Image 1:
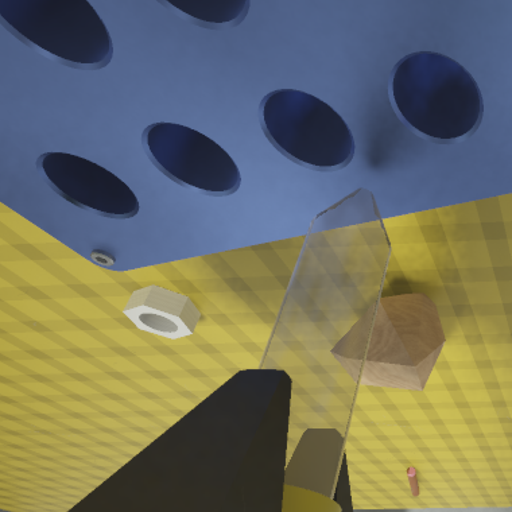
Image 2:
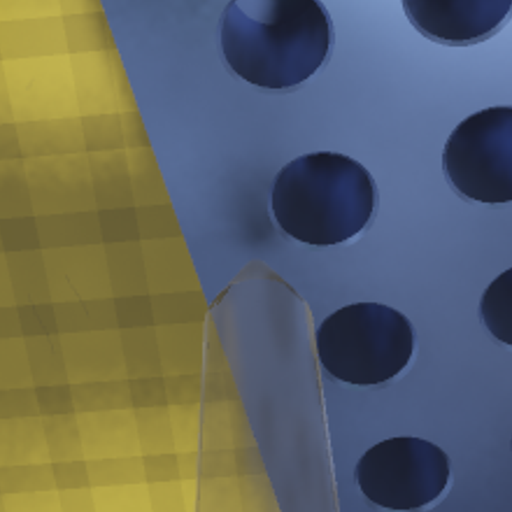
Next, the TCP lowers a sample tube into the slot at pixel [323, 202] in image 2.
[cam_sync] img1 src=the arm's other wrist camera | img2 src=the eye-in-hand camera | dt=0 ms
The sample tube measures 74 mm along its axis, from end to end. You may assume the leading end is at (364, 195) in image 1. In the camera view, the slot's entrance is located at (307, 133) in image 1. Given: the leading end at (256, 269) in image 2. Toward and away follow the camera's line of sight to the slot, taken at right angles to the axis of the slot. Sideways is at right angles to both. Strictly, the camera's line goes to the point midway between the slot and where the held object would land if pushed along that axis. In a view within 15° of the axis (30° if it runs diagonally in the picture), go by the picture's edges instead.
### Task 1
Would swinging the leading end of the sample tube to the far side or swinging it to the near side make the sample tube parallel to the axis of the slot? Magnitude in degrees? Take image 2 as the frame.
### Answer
1° to the far side
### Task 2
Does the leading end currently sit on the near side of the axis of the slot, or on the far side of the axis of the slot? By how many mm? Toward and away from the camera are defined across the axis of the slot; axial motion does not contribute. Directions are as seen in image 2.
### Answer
8.1 mm to the far side
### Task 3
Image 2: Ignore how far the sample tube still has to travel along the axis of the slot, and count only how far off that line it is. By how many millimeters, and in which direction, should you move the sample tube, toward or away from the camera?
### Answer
8.1 mm toward the camera
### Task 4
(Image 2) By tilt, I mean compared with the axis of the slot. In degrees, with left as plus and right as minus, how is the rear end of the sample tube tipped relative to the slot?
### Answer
-2°
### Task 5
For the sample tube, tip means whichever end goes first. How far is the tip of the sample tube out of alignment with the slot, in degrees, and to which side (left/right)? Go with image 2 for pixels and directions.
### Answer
2 degrees, left
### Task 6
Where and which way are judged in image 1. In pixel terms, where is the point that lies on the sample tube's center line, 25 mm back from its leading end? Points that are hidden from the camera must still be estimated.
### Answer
(338, 285)
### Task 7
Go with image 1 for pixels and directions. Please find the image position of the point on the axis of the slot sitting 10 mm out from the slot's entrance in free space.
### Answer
(294, 167)
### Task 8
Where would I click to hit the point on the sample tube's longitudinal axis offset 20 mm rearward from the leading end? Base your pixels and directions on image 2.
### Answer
(260, 359)
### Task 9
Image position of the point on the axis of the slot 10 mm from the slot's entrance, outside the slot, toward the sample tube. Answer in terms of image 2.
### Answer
(327, 237)
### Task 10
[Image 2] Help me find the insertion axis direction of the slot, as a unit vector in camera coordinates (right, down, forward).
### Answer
[0.01, -0.30, 0.95]
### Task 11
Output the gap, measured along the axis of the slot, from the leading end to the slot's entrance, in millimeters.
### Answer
4.8
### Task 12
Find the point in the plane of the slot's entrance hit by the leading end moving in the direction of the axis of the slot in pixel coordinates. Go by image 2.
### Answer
(256, 252)
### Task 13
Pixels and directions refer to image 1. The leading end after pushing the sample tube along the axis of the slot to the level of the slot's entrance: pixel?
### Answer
(369, 180)
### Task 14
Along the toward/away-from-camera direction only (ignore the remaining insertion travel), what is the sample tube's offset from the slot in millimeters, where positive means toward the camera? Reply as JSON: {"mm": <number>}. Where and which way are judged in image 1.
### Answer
{"mm": -3.9}
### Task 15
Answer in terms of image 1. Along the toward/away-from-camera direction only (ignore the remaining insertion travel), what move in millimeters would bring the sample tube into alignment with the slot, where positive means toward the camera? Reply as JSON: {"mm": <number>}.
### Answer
{"mm": 3.9}
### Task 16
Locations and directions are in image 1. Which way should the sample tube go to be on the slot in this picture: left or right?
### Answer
left
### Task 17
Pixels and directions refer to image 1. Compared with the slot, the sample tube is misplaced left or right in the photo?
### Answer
Right
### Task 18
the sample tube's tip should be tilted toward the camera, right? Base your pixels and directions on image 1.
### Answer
yes
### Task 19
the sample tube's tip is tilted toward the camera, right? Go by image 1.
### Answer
no
